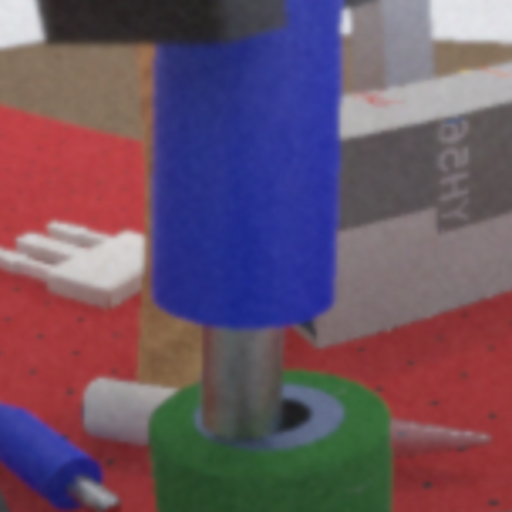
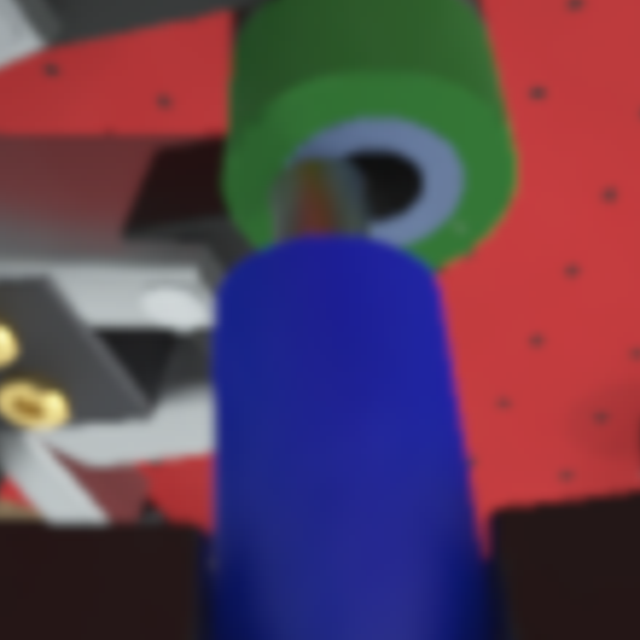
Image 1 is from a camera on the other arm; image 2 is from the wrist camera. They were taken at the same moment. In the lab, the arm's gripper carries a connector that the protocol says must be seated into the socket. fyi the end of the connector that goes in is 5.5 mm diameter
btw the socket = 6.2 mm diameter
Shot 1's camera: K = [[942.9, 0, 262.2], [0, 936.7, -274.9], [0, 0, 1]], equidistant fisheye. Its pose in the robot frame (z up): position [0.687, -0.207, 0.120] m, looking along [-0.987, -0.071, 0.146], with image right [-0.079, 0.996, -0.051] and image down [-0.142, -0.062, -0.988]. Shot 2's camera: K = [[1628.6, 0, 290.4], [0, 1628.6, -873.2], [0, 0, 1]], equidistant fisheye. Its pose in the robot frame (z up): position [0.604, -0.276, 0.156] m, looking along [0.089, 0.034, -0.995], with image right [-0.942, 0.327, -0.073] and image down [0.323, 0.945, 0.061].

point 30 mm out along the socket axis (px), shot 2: (409, 567)
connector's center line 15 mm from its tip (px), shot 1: (244, 241)

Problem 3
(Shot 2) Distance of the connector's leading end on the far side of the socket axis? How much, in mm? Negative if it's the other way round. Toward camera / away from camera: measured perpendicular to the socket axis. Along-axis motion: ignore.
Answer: -1
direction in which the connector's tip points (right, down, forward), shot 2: [-0.03, -0.09, 1.00]
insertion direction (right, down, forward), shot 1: [0.05, 0.97, -0.24]

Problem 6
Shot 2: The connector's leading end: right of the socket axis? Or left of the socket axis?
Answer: left

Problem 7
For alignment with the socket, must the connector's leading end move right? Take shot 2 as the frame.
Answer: yes
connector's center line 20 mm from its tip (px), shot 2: (337, 431)
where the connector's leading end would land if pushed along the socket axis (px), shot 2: (318, 178)
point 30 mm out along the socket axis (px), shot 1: (248, 23)

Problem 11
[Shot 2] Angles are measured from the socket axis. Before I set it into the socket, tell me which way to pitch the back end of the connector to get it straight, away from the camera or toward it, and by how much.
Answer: Toward the camera by 4°
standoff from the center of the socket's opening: 0 mm
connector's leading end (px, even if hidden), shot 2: (318, 181)
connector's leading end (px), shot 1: (241, 430)
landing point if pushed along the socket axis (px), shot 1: (241, 432)
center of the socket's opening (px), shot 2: (372, 186)

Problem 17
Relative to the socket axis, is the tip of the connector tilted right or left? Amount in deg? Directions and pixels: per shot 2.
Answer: 1° left
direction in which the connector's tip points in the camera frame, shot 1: [-0.02, 0.97, -0.23]
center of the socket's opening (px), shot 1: (268, 415)

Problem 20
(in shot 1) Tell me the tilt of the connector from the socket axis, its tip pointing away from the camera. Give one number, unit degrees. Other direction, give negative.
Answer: +1

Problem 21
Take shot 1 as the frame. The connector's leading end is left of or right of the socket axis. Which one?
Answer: left

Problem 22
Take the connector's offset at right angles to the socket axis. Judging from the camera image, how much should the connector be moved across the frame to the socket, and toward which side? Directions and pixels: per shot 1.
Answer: 2 mm toward the right
